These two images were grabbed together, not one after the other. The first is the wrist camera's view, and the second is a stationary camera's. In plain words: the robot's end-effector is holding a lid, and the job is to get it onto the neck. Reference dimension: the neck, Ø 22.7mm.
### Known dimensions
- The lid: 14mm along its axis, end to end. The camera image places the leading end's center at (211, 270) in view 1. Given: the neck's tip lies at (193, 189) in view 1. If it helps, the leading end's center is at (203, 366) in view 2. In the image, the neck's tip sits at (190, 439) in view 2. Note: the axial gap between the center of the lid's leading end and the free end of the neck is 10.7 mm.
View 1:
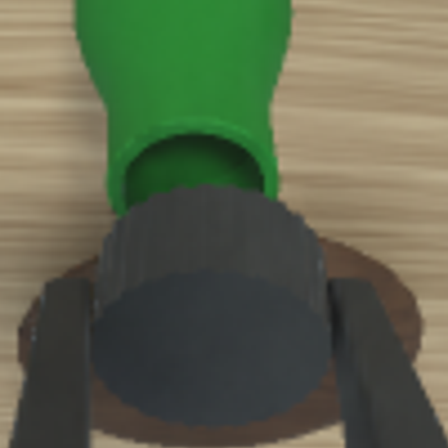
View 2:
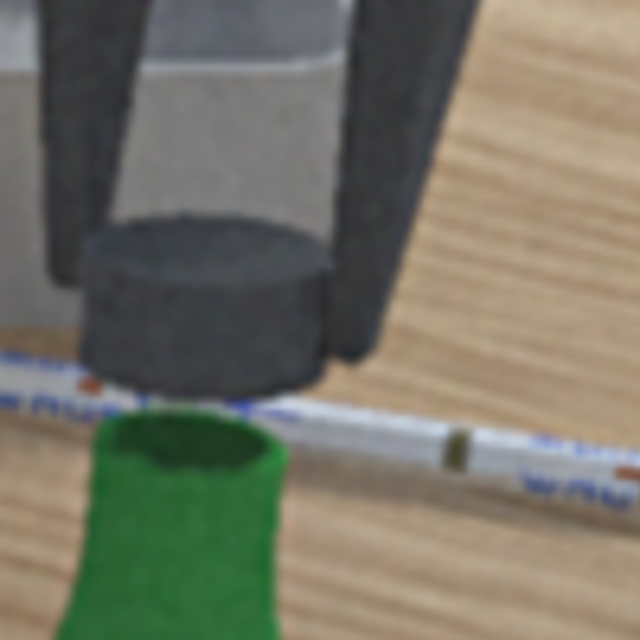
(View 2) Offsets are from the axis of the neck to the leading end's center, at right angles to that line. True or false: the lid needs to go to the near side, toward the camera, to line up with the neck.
False

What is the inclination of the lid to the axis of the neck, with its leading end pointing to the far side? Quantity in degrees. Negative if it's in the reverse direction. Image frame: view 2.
-1

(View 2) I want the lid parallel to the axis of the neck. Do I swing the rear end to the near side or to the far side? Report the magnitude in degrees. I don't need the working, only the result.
Near side, 1°
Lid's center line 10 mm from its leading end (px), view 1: (210, 330)
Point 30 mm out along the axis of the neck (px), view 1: (201, 369)
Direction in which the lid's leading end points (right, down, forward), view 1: [0.10, -0.74, 0.67]
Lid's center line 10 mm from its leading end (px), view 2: (206, 282)
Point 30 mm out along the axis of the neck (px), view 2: (214, 192)
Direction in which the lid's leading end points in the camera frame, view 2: [-0.03, 0.98, 0.22]
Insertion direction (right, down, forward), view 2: [-0.08, 0.97, 0.25]
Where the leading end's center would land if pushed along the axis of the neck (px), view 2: (194, 454)
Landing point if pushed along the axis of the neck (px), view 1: (208, 212)

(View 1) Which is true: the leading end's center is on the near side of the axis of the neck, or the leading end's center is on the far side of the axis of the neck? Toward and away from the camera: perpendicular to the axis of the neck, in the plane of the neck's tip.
Far side

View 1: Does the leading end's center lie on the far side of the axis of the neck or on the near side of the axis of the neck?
Far side
